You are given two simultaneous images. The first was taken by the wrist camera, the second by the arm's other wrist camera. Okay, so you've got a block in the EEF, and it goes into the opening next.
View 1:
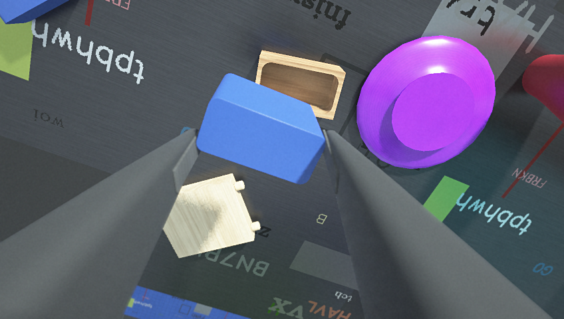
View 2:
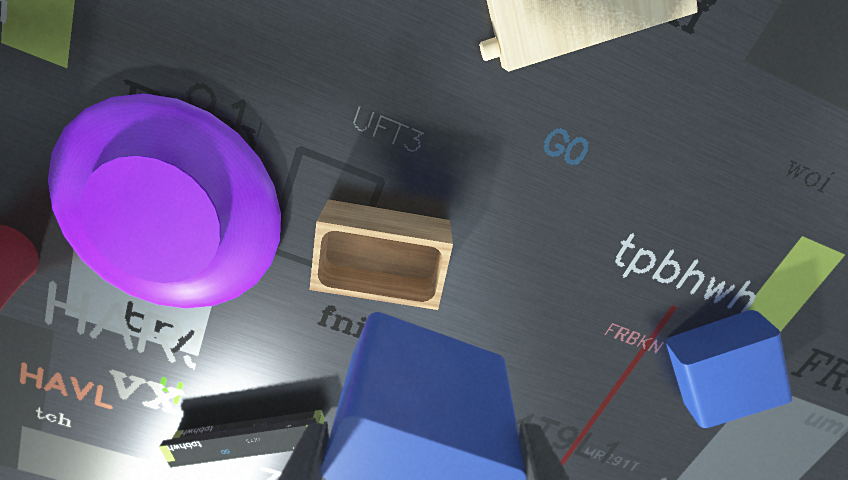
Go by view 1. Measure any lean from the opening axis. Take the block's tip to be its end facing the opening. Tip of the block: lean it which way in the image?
Right
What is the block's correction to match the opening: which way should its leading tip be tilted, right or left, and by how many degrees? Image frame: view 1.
Right, 2 degrees
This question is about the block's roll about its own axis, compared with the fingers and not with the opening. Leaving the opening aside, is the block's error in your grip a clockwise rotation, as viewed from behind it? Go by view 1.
Yes
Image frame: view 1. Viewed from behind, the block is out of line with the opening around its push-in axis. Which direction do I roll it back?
Counterclockwise
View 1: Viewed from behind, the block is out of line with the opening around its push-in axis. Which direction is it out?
Clockwise
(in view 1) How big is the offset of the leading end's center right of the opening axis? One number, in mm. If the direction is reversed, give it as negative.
-19
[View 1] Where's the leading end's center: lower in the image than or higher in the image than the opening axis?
Higher
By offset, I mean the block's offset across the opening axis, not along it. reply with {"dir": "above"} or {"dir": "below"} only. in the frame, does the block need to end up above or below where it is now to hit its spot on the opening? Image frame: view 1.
{"dir": "below"}
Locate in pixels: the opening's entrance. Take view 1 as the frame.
(297, 89)
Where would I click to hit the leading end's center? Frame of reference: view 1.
(263, 109)
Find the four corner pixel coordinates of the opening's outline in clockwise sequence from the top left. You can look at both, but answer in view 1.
(263, 60), (340, 76), (330, 115), (256, 101)
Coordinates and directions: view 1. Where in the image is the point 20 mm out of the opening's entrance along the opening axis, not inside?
(299, 97)
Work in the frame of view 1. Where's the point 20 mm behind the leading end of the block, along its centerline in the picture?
(262, 123)
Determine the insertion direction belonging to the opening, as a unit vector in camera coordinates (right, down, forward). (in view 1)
[0.00, -0.43, 0.90]
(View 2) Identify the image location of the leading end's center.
(428, 360)
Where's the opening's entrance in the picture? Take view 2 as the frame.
(379, 267)
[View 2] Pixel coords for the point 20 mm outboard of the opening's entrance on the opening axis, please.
(375, 292)
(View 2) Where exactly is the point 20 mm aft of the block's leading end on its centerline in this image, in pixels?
(425, 407)
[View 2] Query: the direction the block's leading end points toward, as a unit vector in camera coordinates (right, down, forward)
[0.04, -0.40, 0.92]
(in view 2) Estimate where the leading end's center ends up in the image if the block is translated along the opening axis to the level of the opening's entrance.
(427, 274)
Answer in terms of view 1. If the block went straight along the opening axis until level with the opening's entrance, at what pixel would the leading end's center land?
(267, 83)
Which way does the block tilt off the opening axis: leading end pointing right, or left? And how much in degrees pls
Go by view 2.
2° right
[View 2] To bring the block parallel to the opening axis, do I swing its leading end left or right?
Left
